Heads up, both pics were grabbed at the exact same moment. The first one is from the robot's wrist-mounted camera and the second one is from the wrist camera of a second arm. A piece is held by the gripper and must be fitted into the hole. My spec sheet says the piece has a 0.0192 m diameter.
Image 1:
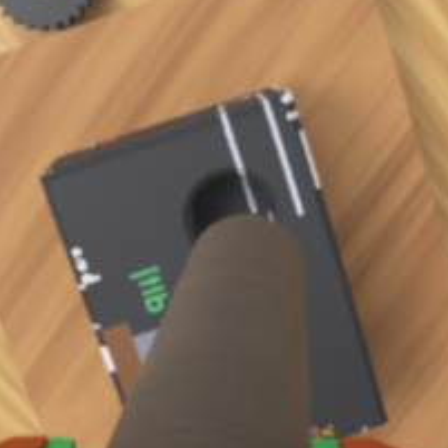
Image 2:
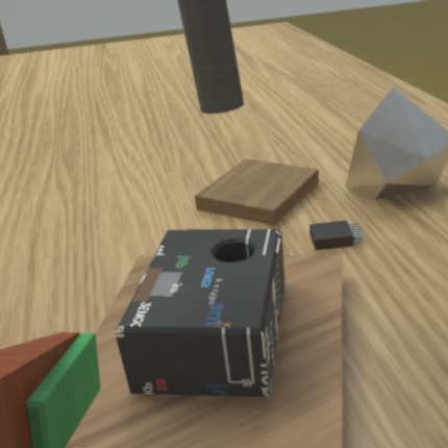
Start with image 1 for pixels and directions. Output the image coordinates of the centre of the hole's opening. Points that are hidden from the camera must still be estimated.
(232, 216)
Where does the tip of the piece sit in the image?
(246, 271)
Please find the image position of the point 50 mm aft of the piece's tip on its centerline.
(227, 371)
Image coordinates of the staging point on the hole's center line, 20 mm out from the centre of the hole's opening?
(235, 234)
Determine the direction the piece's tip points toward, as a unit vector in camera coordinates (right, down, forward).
[0.11, -0.25, 0.96]
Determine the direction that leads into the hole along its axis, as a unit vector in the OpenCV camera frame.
[0.02, -0.25, 0.97]
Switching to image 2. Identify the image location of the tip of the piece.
(222, 107)
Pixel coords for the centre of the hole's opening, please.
(233, 249)
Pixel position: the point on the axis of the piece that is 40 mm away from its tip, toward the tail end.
(203, 8)
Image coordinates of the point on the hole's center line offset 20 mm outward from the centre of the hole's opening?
(229, 213)
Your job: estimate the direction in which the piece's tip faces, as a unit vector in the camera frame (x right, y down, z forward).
[0.15, 0.87, 0.48]
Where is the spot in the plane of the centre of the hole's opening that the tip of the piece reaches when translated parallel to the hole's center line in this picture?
(237, 245)
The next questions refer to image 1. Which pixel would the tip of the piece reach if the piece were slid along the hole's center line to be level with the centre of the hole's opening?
(232, 198)
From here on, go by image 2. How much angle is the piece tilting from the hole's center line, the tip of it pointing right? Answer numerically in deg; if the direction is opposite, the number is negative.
5
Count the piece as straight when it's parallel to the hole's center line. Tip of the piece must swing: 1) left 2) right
1
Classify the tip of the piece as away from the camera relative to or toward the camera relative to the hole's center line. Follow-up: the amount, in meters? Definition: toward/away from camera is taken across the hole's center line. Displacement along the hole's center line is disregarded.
away, 0.004 m
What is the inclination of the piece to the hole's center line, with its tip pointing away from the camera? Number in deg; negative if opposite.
-3
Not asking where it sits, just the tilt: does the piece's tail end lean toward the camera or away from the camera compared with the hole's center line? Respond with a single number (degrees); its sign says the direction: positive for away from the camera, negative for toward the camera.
3
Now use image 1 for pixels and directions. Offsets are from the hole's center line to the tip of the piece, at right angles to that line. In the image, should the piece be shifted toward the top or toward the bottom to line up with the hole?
Toward the bottom
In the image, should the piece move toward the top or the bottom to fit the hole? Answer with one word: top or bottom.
bottom
